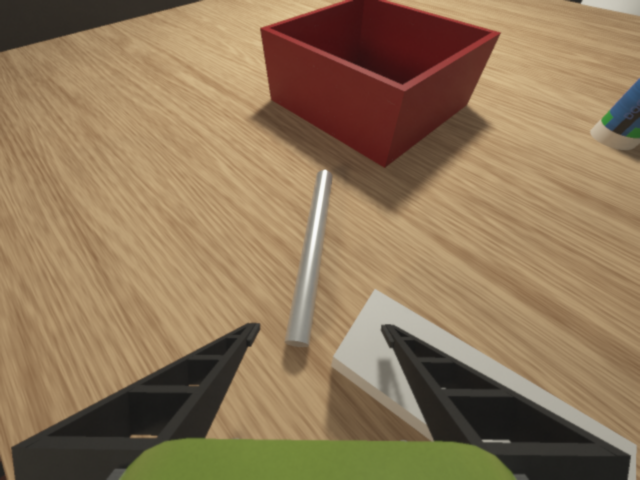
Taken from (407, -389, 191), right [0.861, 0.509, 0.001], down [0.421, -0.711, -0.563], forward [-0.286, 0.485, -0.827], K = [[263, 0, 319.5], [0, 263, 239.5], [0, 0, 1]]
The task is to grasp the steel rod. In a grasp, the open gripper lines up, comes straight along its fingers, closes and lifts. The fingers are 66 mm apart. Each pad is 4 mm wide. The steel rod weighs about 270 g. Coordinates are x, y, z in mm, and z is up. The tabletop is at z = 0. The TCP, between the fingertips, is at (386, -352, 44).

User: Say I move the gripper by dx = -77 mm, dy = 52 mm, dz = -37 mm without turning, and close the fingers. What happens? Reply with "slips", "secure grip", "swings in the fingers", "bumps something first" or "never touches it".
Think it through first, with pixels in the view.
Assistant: Open fingertips: (234, 238) and (312, 239)
Their height above the table: 7 mm
Way in: a finger hits the steel rod at (314, 243).
Answer: bumps something first

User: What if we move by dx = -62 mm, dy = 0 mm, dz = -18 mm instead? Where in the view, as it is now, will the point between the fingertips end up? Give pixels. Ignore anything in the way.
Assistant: (241, 287)

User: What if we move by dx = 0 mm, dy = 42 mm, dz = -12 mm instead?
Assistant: (352, 277)
